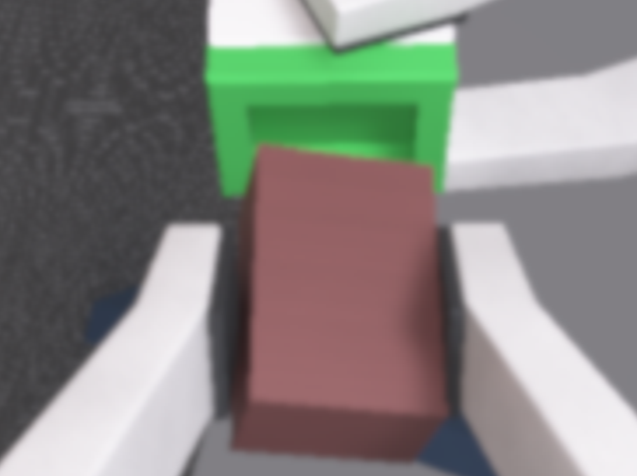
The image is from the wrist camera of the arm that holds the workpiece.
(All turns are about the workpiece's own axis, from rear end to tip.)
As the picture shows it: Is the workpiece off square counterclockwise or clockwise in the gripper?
clockwise
